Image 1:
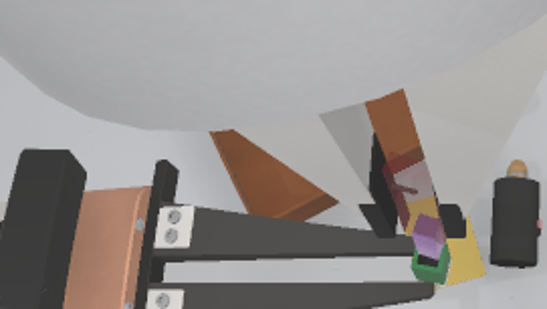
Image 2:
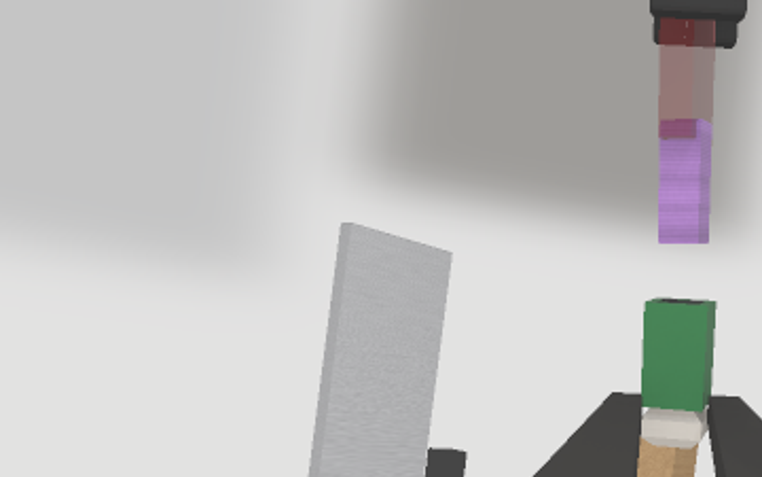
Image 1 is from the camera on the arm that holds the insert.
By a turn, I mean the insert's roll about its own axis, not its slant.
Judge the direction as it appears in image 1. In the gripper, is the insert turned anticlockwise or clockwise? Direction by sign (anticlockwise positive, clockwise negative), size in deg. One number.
-17
